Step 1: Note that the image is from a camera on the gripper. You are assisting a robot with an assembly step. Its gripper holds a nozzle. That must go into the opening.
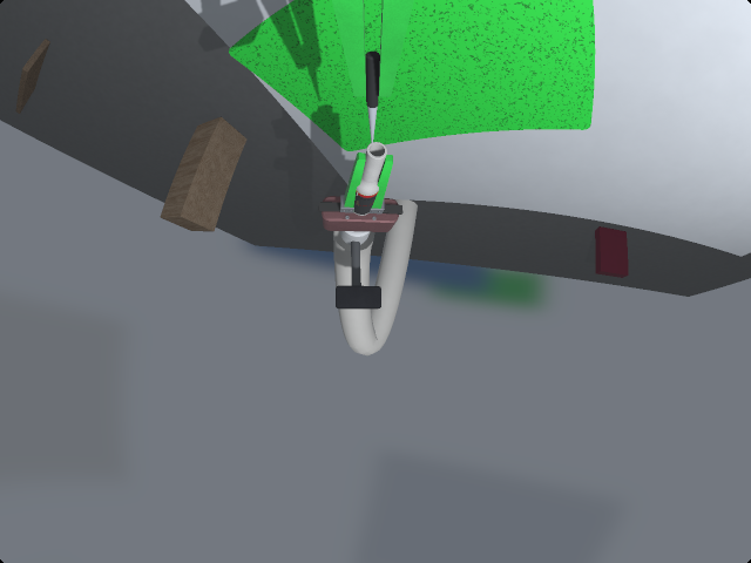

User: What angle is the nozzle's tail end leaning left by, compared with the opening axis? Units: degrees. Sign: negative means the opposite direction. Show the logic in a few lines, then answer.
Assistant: Tip at (372, 142)
50 mm back along its center line: (372, 101)
If it were straight, that would be at (382, 102)
The difference has a component of 10.0 px left
At about 1.57 px/mm, that's 10.0 / 1.57 = 6.4 mm
Its tail end leans asin(6.4 / 50) = 7° that way, so its tip points right
Answer: 7

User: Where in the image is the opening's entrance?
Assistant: (377, 150)

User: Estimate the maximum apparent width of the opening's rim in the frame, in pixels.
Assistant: 16 px

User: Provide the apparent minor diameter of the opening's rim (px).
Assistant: 13 px

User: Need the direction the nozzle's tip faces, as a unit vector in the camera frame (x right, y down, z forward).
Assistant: [-0.01, 0.11, 0.99]

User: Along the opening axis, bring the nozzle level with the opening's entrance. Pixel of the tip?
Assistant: (370, 150)
